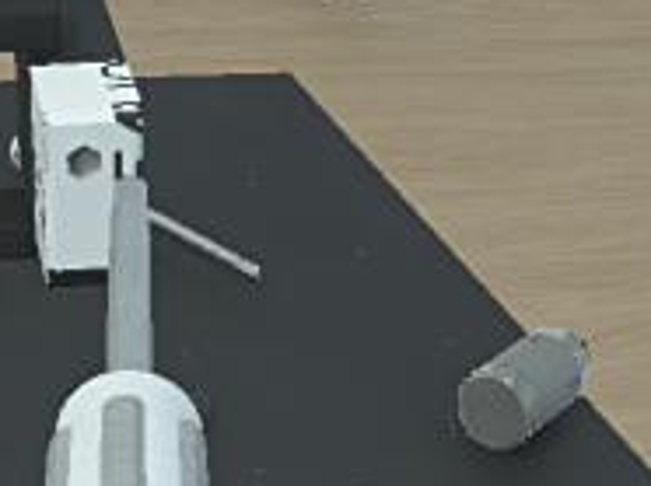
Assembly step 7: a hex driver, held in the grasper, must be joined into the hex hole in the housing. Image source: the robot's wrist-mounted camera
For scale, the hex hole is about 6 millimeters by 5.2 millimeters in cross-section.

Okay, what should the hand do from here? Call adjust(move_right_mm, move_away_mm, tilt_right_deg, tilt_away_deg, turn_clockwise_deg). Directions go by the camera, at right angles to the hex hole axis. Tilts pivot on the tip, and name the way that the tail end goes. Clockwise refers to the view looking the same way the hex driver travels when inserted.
adjust(-5.3, 2.8, 7, 8, -3)
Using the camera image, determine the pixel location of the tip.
(129, 191)
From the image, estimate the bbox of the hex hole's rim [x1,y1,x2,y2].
[67, 145, 100, 180]
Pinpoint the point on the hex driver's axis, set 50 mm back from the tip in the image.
(129, 352)
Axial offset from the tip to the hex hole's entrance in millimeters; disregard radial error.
17.8 mm
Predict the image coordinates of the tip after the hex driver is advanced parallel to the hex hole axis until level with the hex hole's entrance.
(112, 135)
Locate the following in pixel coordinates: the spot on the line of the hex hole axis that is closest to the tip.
(100, 220)
